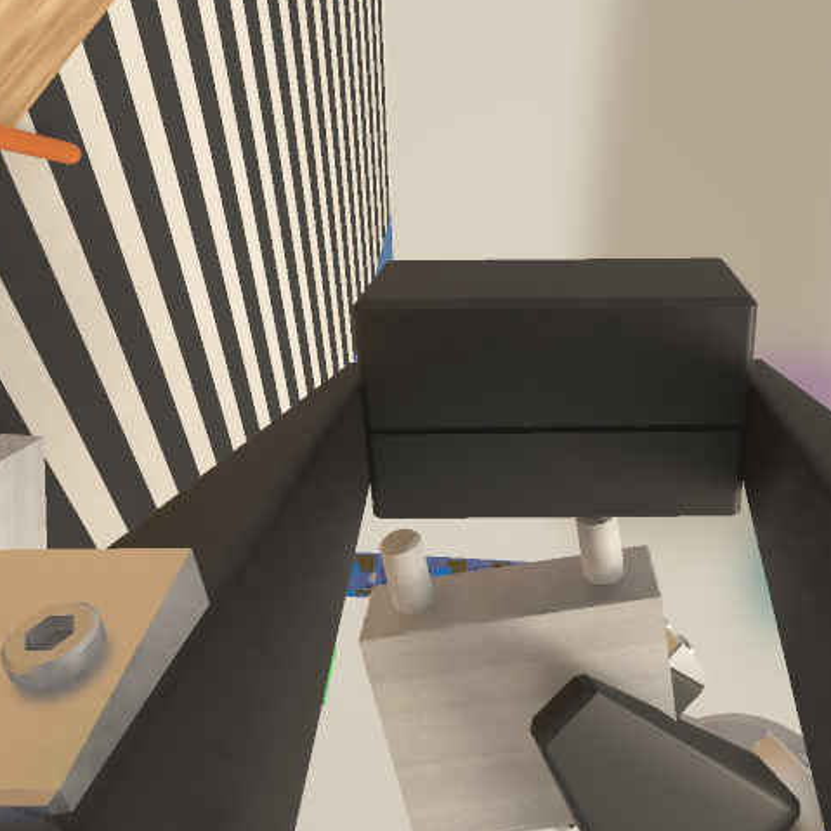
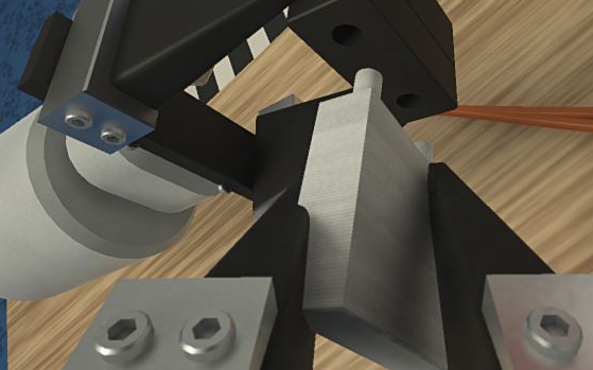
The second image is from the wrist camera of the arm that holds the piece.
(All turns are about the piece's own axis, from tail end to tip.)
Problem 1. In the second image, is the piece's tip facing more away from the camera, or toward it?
Away

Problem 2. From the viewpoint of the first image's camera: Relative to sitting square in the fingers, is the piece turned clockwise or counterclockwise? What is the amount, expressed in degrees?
Clockwise, 28°

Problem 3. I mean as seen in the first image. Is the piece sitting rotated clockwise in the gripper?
Yes
